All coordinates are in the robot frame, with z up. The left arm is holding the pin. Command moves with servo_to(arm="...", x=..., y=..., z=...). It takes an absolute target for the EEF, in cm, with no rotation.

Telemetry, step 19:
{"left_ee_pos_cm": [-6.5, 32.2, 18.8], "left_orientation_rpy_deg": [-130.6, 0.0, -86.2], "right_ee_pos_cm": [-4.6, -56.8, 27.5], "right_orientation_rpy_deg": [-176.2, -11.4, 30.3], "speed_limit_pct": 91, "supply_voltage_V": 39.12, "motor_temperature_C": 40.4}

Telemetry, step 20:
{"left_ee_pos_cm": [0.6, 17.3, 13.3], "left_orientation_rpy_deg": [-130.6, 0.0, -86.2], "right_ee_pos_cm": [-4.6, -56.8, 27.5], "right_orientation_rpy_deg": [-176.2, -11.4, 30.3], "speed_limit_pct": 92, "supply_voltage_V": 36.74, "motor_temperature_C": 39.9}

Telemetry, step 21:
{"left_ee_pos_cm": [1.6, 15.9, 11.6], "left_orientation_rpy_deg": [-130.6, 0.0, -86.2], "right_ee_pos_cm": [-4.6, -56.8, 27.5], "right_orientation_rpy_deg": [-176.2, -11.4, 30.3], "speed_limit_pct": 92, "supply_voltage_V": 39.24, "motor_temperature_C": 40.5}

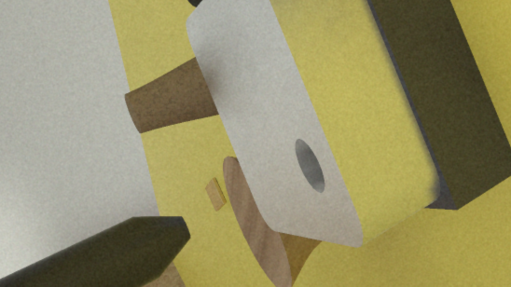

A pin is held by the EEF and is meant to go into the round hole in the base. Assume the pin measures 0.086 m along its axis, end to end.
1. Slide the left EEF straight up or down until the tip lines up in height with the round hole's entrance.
servo_to(arm="left", x=1.6, y=15.9, z=8.8)
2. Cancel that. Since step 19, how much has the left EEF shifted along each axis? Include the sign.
[8.1, -16.3, -7.2]
